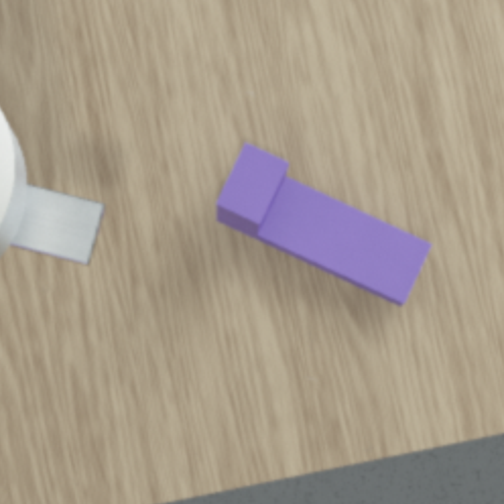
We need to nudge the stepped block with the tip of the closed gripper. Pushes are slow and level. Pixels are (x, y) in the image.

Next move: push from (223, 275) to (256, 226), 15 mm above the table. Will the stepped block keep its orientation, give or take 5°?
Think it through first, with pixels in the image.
In the image, it goes mostly up.
The center of mass is at (300, 218).
The push's line passes left of the center of mass.
Pushing up, left of the center of mass, turns it clockwise.
Answer: No.
